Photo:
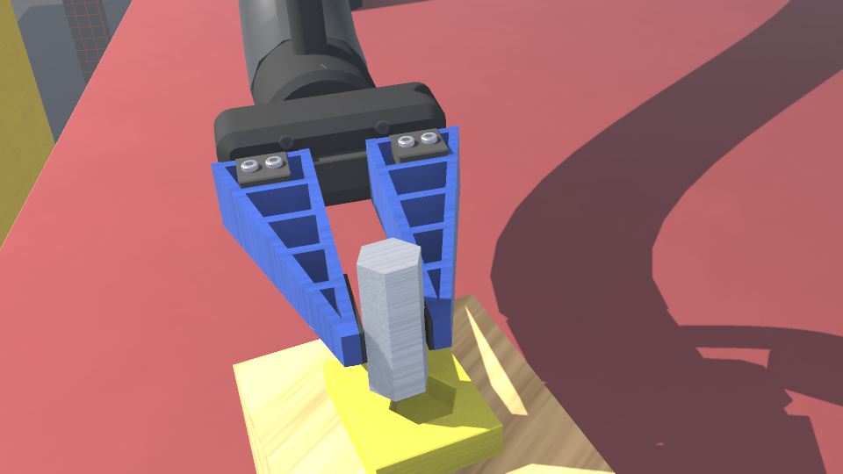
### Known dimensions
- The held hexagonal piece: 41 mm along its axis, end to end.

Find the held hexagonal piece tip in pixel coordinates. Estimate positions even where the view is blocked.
(399, 380)
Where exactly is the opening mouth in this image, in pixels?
(423, 397)
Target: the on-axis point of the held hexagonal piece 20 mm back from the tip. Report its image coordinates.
(394, 322)
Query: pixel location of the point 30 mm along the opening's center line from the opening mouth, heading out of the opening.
(417, 314)
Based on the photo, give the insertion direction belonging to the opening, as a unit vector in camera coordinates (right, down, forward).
[0.05, 0.83, 0.56]
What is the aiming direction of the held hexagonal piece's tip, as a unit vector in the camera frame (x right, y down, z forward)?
[0.05, 0.86, 0.51]
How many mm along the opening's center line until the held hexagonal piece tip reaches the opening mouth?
6 mm
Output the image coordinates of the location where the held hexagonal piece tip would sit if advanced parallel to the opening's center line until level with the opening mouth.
(400, 396)
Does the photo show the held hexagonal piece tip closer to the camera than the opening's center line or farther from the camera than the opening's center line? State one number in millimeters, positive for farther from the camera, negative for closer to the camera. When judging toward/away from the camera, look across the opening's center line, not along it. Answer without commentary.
1
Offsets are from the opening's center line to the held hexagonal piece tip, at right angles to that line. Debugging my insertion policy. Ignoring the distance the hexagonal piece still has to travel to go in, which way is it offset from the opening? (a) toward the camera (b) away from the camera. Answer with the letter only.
b
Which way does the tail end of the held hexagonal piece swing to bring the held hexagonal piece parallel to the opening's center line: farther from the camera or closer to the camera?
Closer
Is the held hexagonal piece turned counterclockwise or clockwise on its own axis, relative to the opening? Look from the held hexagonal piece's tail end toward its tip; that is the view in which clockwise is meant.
Counterclockwise
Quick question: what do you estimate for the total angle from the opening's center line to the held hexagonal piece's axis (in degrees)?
3
